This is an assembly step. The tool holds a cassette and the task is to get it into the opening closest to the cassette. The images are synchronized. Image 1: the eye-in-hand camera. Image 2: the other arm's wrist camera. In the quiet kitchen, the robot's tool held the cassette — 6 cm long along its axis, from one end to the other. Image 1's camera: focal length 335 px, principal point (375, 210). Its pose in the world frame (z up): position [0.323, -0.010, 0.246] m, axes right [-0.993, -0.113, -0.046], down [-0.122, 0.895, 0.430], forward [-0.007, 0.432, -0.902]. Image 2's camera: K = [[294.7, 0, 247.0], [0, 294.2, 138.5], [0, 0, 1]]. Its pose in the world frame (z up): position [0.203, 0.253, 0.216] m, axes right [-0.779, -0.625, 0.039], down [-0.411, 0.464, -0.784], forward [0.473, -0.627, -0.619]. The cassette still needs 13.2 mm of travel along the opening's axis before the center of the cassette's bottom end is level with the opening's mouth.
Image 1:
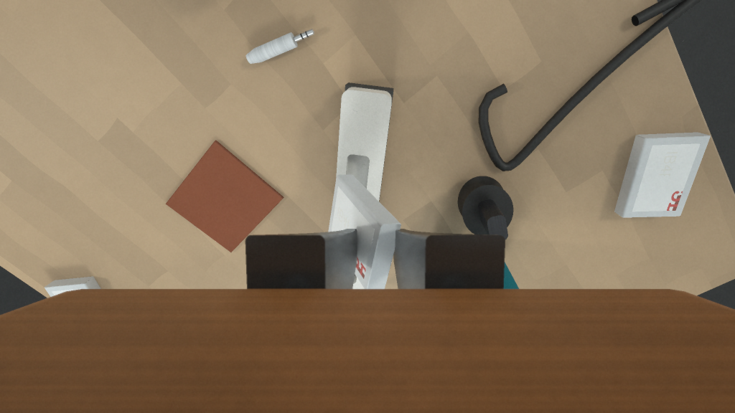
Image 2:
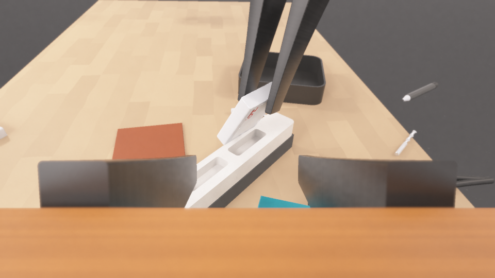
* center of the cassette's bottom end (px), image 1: (340, 204)
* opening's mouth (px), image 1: (355, 187)
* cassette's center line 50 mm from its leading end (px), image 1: (374, 248)
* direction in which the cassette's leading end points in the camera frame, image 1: [-0.44, -0.48, 0.76]
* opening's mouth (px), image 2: (247, 141)
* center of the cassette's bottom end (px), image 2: (236, 130)
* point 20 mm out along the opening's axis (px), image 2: (248, 124)
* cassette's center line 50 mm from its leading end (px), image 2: (258, 100)
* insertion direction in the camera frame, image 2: [-0.04, 0.78, 0.62]
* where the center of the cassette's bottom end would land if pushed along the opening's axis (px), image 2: (236, 141)
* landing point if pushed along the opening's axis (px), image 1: (343, 196)
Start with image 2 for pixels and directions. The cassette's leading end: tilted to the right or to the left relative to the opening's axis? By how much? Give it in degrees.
left, 21°
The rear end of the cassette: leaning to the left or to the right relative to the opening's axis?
right
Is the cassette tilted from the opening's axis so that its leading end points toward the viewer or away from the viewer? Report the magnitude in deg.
away, 21°
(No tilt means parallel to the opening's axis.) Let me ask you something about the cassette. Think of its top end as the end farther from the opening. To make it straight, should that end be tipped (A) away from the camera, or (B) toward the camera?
A
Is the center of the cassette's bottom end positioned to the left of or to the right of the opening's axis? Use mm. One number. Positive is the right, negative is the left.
-10.9
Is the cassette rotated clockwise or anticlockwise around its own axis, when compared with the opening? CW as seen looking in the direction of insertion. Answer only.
clockwise
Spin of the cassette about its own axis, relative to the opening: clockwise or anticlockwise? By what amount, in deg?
clockwise, 4°
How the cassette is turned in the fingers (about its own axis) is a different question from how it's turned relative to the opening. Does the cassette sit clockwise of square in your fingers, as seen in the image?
Yes
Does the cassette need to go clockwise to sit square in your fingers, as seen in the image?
No
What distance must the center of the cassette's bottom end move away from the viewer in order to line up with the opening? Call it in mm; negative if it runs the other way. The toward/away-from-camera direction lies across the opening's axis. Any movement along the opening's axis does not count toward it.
0.9
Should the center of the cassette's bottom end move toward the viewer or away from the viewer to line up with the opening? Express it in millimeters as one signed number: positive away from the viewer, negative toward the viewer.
0.9
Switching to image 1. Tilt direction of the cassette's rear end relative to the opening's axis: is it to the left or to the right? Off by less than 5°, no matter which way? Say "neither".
right
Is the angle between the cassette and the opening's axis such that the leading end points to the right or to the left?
left
